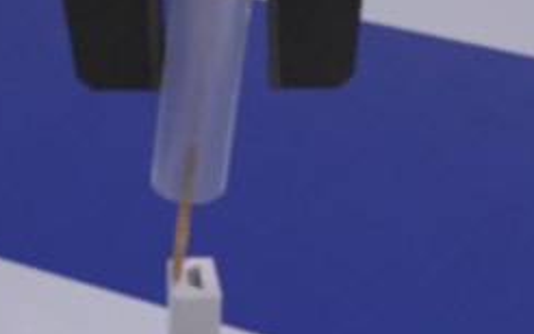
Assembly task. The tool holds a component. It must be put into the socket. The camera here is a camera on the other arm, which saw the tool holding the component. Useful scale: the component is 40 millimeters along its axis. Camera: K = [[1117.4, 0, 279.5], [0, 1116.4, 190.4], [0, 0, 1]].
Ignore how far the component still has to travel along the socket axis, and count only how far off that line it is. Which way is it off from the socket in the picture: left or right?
Left

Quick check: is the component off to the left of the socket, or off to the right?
It's off to the left.

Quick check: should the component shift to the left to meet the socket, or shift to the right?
It should shift to the right.

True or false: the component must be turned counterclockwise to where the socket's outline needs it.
True

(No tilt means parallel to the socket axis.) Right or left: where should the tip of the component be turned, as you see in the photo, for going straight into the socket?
right
